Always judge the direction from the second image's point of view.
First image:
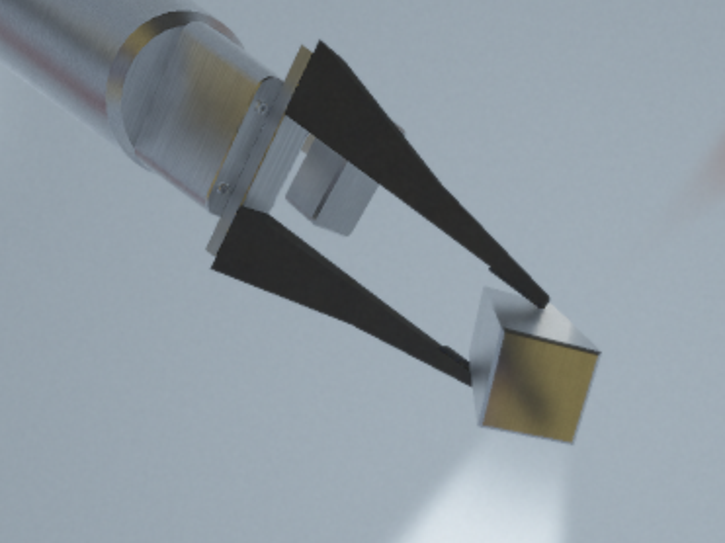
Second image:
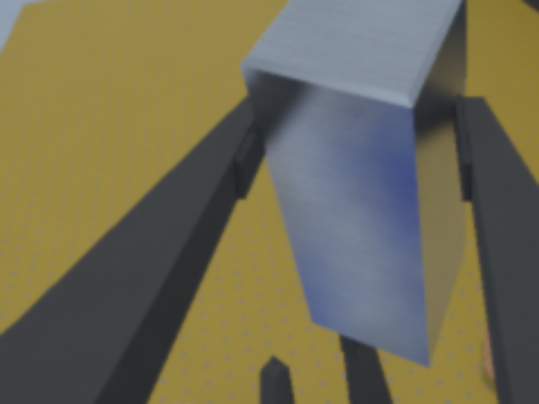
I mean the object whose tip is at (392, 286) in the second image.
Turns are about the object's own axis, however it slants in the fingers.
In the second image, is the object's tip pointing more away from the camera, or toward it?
away
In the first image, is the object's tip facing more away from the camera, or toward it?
toward
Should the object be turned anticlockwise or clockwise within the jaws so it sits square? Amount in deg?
anticlockwise, 19°
